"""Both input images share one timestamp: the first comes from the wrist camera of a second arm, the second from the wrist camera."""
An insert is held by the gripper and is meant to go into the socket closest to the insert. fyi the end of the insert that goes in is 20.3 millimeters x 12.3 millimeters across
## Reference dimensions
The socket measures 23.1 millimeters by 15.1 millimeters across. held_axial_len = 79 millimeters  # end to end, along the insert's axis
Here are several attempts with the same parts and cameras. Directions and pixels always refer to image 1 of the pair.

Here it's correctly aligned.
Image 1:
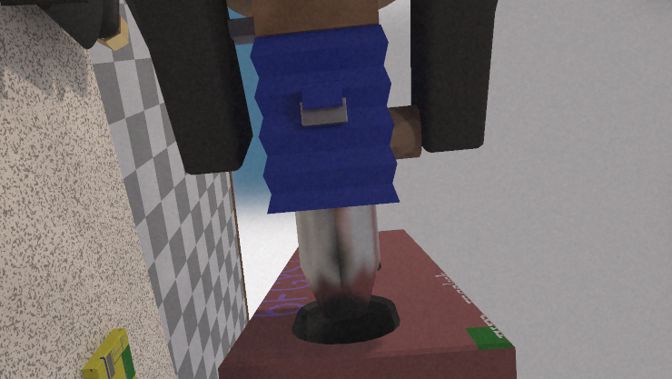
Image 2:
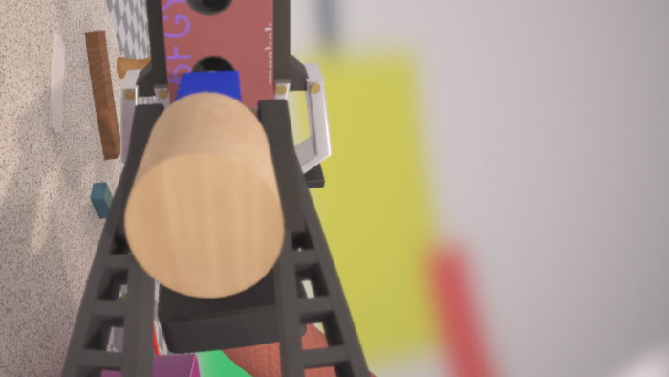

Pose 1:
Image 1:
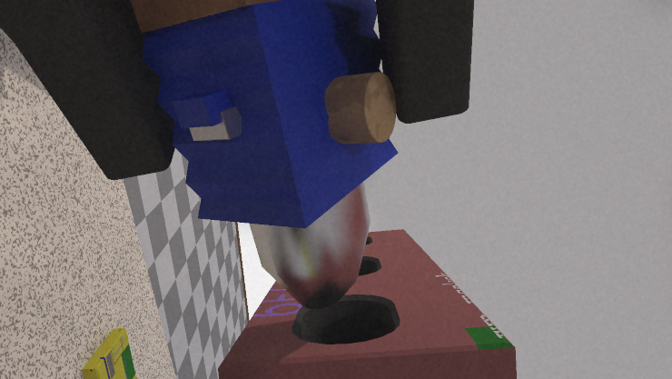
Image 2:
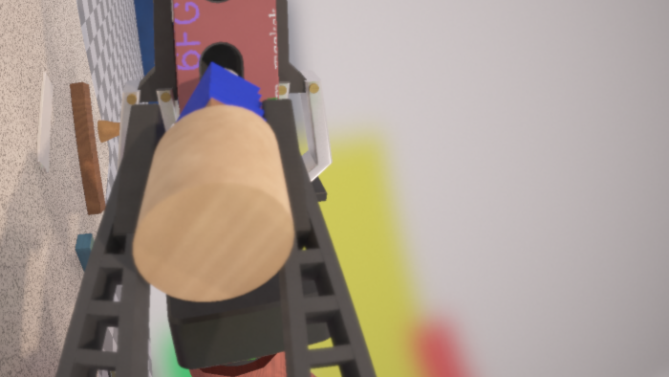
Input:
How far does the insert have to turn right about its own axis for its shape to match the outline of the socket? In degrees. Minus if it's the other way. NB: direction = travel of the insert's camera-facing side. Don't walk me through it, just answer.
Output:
32
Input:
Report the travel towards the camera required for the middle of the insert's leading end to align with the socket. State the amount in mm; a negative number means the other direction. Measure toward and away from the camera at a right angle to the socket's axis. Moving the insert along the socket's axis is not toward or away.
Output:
-2
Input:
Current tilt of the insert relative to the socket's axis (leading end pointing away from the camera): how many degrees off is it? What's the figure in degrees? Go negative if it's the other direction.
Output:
18
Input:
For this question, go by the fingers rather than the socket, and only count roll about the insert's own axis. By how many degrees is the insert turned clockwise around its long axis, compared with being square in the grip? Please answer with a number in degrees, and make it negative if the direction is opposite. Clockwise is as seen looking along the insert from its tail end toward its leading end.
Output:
32
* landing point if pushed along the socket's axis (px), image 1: (332, 321)
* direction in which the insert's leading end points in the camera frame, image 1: [0.19, 0.89, 0.41]
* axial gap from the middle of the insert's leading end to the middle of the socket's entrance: 6 mm

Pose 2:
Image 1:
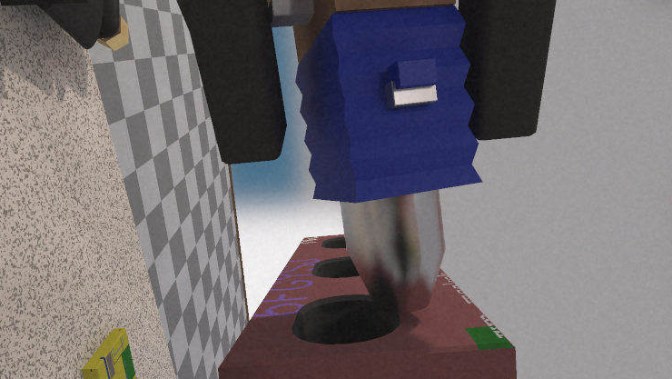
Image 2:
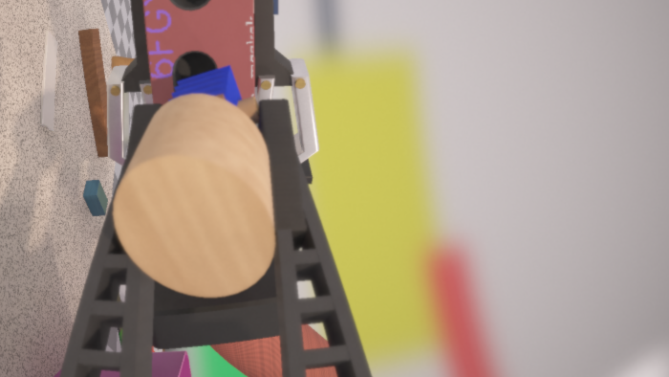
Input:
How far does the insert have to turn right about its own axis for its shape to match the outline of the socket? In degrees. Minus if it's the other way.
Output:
-17
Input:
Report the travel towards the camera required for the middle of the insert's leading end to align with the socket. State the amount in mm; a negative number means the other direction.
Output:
-2
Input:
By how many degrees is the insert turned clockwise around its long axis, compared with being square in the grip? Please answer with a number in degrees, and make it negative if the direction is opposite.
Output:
-17
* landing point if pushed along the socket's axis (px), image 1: (400, 315)
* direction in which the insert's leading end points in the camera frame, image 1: [0.14, 0.98, 0.12]
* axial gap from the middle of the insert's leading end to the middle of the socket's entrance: 2 mm

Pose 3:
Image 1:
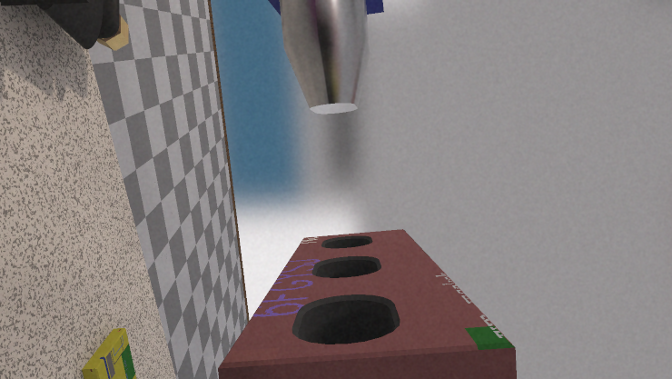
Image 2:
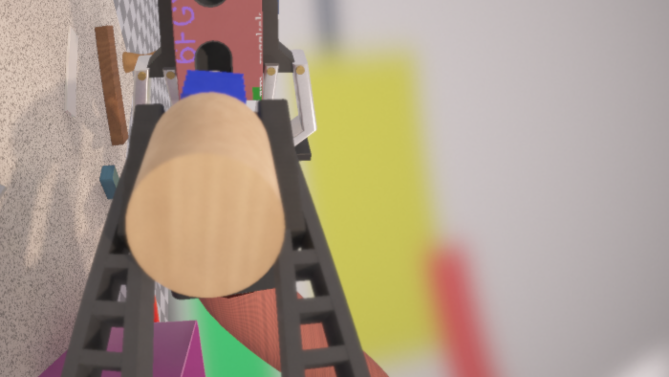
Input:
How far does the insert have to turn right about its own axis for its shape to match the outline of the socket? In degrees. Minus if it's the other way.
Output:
6
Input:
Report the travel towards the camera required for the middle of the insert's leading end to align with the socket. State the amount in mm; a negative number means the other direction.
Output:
2
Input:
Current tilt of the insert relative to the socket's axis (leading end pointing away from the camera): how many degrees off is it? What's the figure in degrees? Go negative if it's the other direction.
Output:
0
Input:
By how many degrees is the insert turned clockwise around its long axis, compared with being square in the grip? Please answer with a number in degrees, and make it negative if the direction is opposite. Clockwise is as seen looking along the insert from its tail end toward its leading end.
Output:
6
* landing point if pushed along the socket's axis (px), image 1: (352, 311)
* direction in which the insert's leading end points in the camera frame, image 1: [0.09, 0.99, 0.12]
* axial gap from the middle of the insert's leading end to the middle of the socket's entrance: 33 mm

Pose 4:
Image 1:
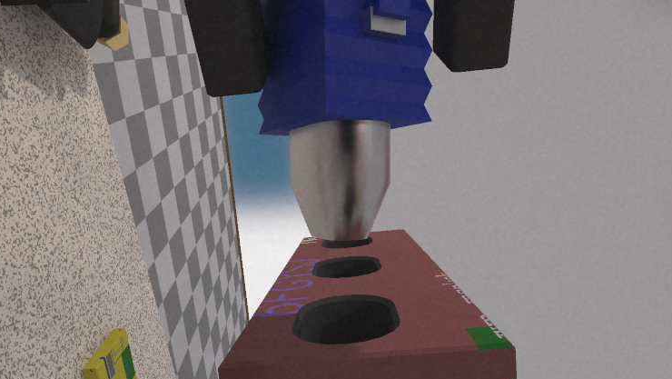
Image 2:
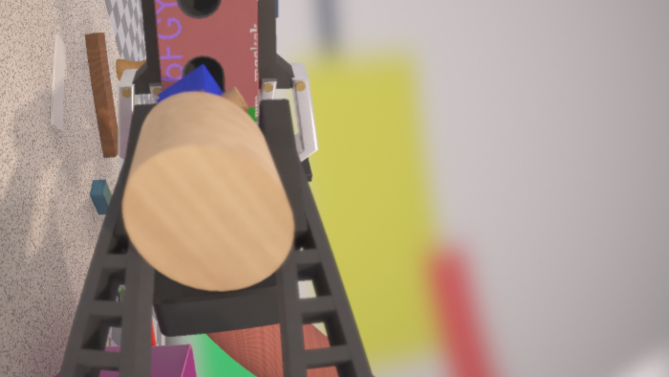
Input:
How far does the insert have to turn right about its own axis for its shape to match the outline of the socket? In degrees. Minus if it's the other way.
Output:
-31
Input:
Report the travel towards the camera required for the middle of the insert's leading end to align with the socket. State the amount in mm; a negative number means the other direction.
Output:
2
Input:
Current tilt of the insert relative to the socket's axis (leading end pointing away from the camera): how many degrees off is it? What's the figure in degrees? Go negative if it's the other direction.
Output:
-2
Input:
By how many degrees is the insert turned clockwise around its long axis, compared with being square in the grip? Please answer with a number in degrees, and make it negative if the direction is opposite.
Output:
-31
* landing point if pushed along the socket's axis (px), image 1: (345, 311)
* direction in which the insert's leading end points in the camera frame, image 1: [0.01, 1.00, 0.09]
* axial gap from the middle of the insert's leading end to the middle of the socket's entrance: 13 mm
